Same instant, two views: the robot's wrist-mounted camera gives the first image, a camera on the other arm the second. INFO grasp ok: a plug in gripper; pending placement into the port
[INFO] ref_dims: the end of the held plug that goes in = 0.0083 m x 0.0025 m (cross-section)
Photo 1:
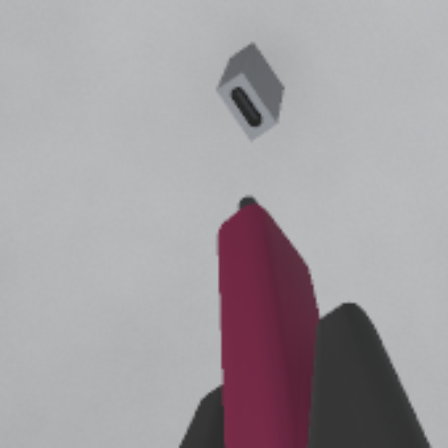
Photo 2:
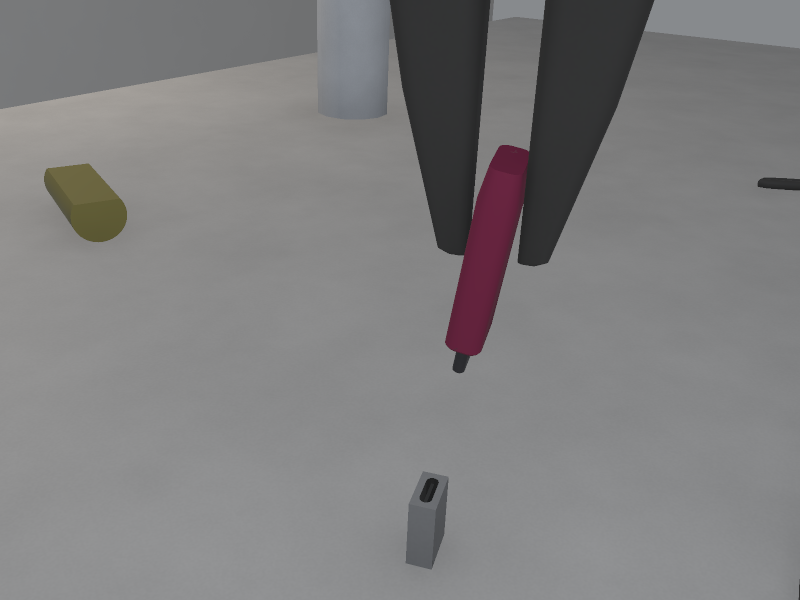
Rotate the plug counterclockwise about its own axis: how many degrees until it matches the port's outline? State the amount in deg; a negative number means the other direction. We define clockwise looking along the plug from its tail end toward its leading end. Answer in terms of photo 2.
0

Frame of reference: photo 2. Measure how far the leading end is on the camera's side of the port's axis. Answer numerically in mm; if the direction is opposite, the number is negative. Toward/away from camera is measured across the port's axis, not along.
4.6

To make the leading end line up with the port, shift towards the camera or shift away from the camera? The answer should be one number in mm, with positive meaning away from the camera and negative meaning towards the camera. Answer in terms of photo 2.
4.6

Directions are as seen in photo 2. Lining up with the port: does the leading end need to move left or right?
left

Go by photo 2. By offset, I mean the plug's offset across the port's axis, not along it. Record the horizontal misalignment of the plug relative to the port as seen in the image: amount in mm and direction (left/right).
4.9 mm right

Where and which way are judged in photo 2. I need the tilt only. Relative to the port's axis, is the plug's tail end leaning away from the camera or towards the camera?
towards

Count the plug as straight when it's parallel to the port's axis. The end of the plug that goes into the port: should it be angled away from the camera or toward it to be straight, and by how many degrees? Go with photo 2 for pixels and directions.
Toward the camera, 9°

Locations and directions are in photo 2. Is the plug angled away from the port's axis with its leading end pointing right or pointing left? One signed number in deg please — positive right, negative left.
-7

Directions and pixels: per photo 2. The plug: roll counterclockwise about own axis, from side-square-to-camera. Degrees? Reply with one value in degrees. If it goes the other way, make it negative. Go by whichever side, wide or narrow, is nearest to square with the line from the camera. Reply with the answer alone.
-5
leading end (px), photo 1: (259, 219)
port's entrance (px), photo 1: (246, 107)
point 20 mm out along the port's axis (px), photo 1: (230, 159)
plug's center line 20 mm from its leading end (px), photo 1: (274, 328)
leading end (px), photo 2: (461, 361)
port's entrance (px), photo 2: (429, 490)
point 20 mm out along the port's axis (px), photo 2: (433, 416)
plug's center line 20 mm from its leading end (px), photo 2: (481, 279)
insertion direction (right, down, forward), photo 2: [-0.04, 0.90, 0.44]
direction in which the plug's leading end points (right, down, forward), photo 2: [-0.14, 0.80, 0.58]
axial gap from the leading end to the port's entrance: 37.0 mm
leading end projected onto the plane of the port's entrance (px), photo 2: (450, 505)
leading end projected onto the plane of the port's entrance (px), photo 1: (281, 105)

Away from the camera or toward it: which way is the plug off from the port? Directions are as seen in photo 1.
toward

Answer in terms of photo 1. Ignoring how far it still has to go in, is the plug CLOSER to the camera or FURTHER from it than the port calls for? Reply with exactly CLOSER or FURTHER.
CLOSER
